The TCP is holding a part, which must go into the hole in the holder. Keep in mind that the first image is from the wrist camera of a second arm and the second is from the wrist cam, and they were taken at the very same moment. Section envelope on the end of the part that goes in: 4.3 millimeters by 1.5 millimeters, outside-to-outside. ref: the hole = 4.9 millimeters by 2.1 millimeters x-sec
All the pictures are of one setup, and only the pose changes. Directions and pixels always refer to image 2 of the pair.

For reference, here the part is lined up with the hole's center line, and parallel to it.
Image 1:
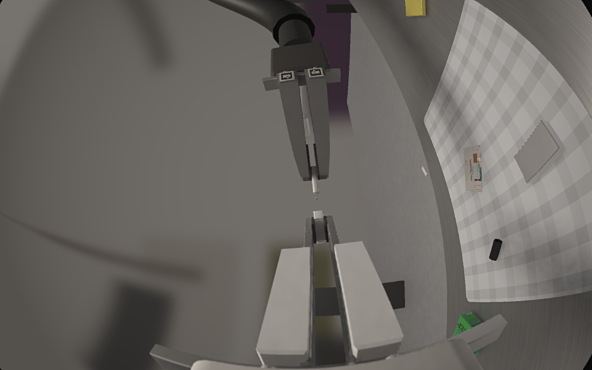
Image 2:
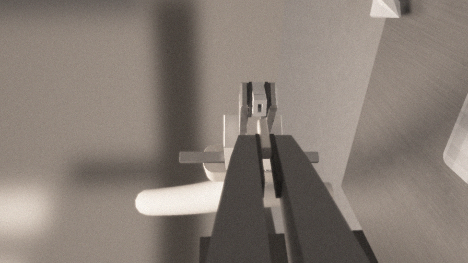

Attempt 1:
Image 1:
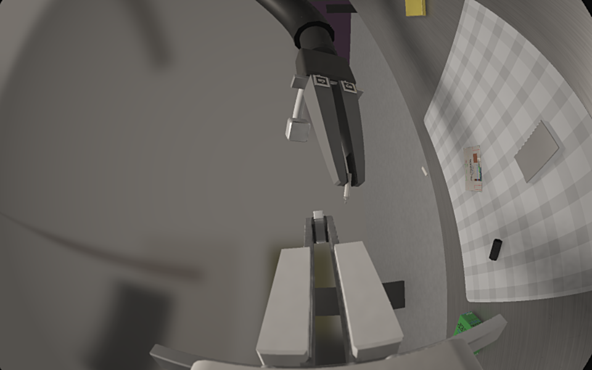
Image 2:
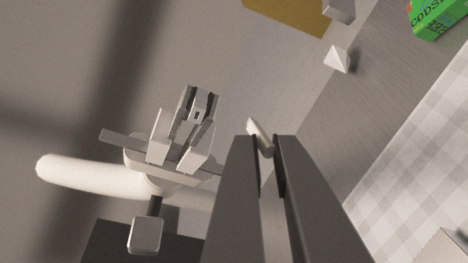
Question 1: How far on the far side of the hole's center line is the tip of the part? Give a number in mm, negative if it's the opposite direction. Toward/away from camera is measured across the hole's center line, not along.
-4.7

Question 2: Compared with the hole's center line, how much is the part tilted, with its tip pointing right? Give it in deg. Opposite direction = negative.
-17

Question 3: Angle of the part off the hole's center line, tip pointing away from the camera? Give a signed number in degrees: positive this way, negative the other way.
2

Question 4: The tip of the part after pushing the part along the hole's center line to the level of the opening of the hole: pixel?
(248, 111)

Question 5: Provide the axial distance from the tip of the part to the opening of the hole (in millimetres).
9.1

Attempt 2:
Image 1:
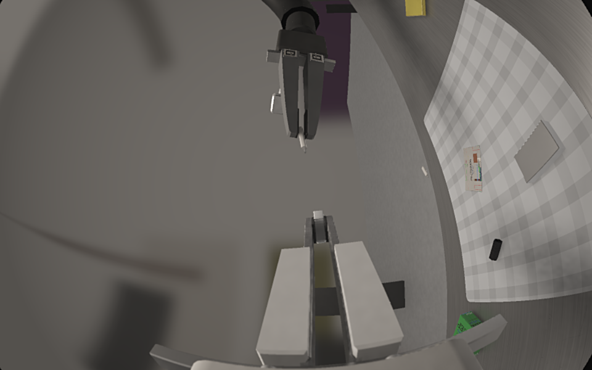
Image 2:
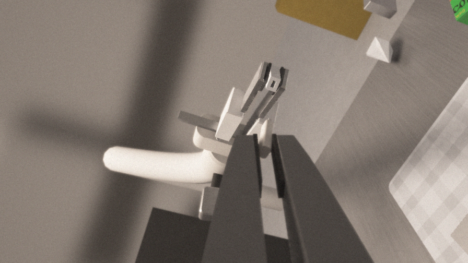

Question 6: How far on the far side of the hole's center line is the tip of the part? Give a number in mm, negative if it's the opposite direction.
-5.8

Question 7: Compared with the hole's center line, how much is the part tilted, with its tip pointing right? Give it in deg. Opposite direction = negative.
4

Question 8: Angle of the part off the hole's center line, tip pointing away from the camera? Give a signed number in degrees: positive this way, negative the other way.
2

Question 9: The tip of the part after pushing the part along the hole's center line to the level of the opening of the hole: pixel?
(267, 76)

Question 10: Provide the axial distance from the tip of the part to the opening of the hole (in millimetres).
58.2

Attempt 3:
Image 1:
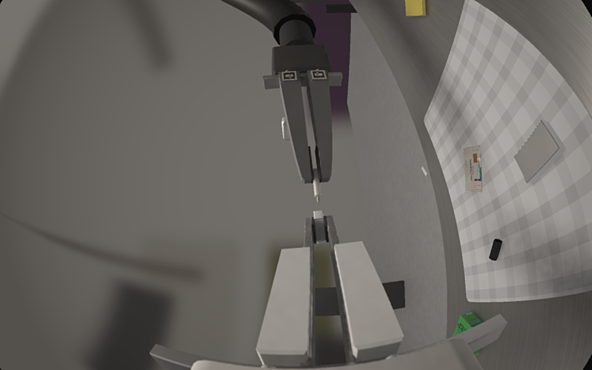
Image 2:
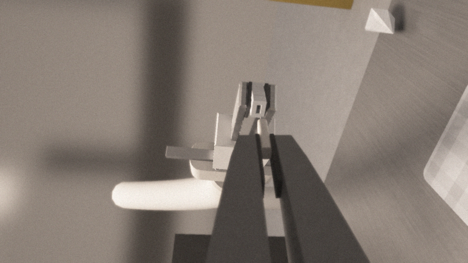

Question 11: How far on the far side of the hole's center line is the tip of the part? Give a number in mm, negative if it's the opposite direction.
1.1

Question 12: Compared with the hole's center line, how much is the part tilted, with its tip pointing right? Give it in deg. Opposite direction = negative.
0

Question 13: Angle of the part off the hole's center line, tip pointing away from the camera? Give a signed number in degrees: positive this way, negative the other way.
0

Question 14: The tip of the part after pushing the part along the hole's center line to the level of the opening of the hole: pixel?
(260, 110)

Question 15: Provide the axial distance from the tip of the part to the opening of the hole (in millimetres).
8.5

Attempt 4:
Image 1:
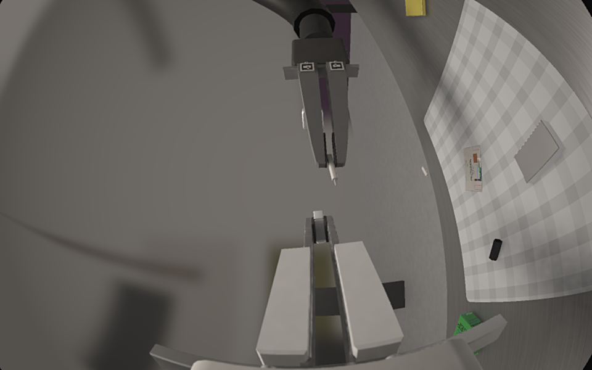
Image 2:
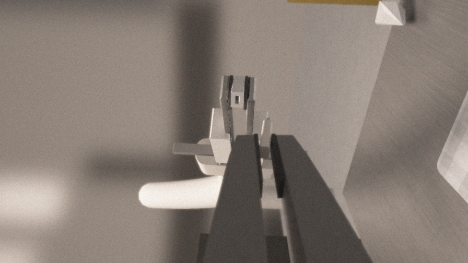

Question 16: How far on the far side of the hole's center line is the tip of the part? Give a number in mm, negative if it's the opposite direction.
-0.6

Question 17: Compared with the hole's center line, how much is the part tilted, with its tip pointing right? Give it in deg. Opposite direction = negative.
5

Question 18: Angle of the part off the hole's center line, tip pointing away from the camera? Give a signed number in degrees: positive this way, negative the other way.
1

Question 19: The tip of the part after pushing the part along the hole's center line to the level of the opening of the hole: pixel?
(267, 100)

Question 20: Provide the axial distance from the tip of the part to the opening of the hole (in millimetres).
22.1
